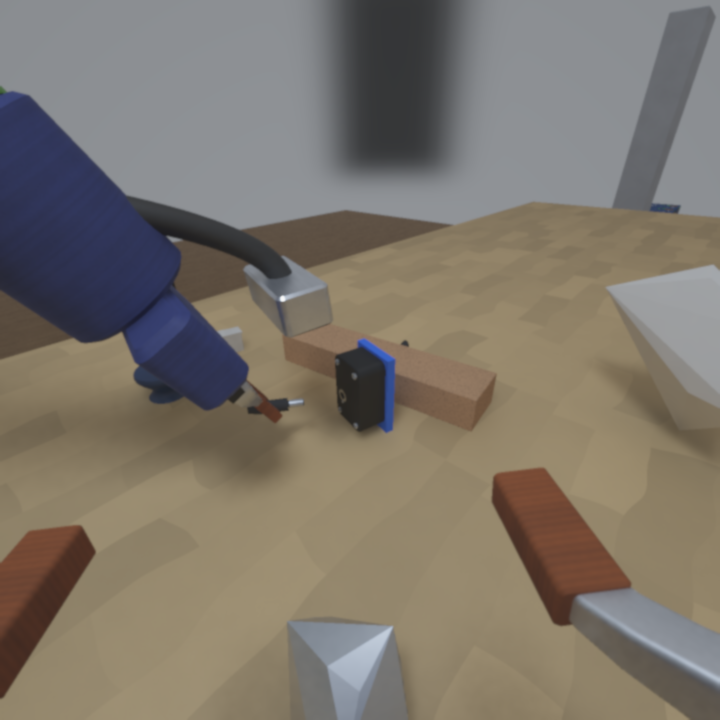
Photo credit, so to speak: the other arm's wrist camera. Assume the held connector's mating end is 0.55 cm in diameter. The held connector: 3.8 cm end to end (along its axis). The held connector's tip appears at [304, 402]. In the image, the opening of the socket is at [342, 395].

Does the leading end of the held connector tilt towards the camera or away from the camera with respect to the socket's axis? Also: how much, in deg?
towards, 16 degrees
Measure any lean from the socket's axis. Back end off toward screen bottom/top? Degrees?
Toward screen top, 13°
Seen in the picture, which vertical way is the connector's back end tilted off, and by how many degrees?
Up, 13°
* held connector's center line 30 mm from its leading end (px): [260, 407]
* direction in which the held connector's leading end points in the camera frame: [0.98, -0.11, 0.19]
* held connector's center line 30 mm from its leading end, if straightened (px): [263, 417]
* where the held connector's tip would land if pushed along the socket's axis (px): [340, 388]
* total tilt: 21 degrees
